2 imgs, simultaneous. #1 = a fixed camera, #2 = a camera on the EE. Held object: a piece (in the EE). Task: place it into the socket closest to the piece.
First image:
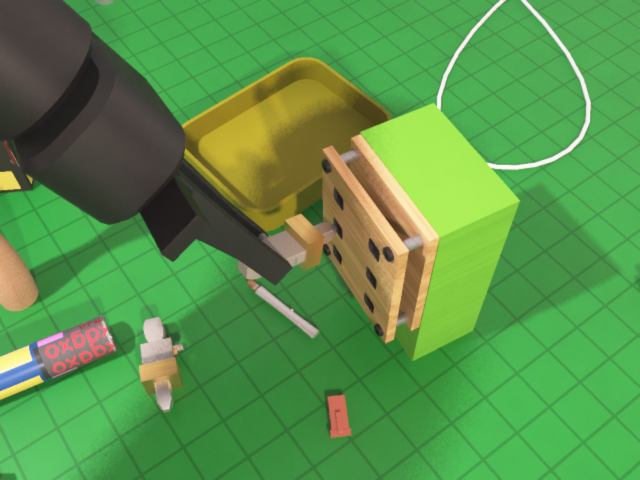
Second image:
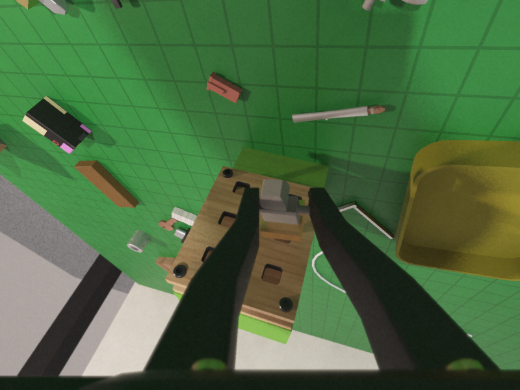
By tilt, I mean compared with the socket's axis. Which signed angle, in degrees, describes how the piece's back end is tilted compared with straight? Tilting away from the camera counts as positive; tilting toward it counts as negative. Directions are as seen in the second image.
-12°
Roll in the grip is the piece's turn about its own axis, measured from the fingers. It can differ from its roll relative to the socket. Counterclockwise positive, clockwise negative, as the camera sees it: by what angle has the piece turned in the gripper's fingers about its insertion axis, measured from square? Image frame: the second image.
-11°
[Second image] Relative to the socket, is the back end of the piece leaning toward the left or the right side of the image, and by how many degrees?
Toward the left side, 10 degrees
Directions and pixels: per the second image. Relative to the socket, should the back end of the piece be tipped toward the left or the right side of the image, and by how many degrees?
Toward the right side, 10 degrees
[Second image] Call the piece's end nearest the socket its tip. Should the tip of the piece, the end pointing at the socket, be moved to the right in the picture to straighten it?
No
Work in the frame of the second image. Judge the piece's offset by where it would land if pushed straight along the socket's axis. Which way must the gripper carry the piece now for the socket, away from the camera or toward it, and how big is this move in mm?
Toward the camera, 1.8 mm.
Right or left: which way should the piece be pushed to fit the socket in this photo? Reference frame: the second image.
It should be pushed to the left.
